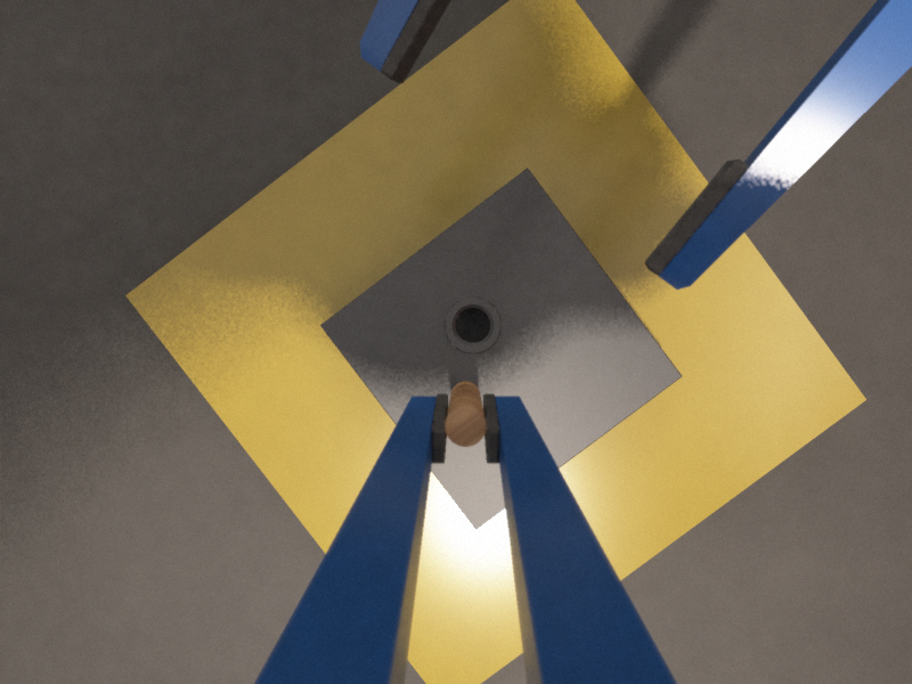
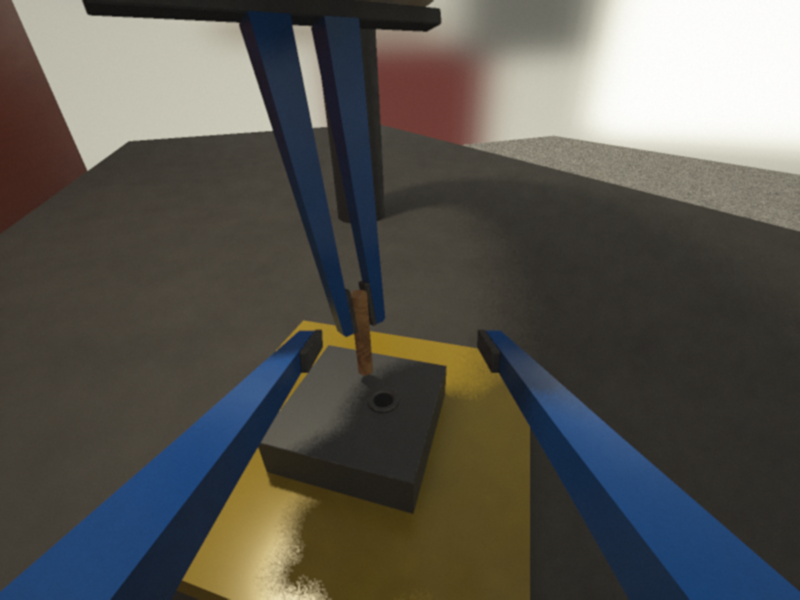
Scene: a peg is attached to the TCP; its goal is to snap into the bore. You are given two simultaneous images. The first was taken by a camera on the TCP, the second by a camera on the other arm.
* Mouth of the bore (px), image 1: (473, 325)
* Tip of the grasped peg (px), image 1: (465, 395)
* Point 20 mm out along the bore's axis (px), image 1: (474, 325)
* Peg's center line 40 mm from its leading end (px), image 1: (465, 420)
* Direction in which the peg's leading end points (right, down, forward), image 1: [0.00, -0.04, 1.00]
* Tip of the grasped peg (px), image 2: (365, 370)
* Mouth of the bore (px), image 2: (383, 398)
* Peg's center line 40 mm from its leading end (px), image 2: (359, 305)
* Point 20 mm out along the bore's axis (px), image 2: (381, 367)
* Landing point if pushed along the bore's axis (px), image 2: (366, 375)
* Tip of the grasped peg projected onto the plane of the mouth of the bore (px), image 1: (465, 394)
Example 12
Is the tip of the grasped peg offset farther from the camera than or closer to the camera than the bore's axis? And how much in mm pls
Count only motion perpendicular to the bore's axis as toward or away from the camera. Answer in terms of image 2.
Farther, 17.3 mm
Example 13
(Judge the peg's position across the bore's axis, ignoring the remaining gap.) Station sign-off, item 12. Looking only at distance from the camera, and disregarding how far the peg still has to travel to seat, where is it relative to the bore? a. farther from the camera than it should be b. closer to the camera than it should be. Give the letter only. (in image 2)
a
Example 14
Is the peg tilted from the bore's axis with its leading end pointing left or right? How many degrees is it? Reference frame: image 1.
0°
